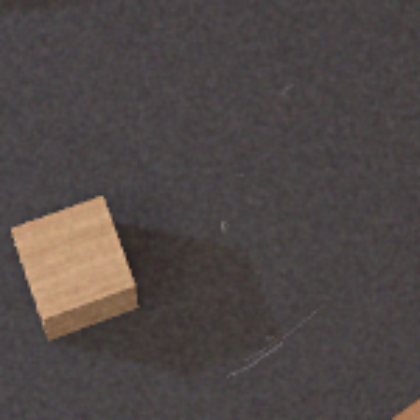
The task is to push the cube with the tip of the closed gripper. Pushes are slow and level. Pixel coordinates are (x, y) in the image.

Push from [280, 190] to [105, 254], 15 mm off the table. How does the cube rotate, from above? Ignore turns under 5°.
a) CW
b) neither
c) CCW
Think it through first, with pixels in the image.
In the image, it goes mostly left.
The center of mass is at [75, 268].
The push's line passes through the center of mass.
Pushing left, through the center of mass, slides it with almost no turn.
Answer: b
